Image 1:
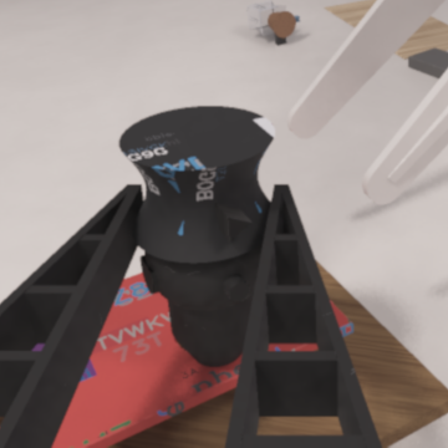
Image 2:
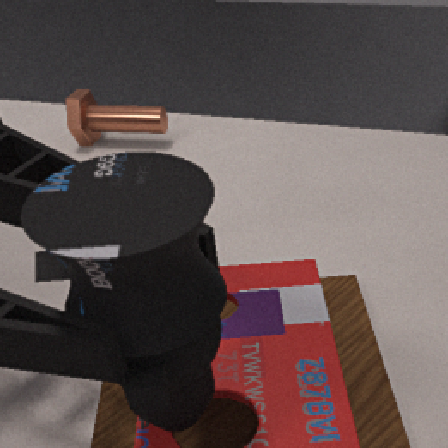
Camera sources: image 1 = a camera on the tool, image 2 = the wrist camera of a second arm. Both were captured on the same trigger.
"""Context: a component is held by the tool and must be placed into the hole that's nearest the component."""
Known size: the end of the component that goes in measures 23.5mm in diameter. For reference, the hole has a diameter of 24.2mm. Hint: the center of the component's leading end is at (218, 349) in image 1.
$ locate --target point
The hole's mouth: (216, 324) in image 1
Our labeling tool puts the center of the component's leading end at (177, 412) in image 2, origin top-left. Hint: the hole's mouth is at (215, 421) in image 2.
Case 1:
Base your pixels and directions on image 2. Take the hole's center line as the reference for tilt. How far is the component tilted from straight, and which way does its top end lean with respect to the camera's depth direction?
3.4 degrees, top end toward the camera
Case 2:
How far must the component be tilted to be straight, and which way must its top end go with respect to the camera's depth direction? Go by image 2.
3.4 degrees, top end away from the camera
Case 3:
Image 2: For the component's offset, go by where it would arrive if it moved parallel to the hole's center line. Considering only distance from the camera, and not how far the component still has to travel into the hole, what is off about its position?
It is too far from the camera
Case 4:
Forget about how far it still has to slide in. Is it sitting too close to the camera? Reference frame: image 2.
No
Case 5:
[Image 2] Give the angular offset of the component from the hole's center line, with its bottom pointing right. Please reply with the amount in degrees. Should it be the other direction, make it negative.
0.9
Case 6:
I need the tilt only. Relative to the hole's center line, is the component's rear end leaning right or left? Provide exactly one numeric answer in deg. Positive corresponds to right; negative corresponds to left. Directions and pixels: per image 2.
-0.9
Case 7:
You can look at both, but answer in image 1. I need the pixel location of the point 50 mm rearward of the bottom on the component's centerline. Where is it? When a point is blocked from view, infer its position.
(203, 190)
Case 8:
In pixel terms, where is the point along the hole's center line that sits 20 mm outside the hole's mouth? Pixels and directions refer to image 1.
(207, 268)
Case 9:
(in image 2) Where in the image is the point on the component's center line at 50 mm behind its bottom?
(136, 265)
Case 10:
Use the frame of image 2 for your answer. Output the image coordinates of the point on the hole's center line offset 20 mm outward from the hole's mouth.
(207, 369)
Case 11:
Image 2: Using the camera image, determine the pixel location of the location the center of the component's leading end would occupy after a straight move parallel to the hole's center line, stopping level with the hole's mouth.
(177, 413)
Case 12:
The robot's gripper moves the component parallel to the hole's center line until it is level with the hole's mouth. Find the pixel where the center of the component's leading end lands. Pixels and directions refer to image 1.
(218, 351)
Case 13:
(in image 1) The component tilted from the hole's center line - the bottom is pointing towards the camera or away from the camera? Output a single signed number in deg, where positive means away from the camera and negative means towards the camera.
-0.7
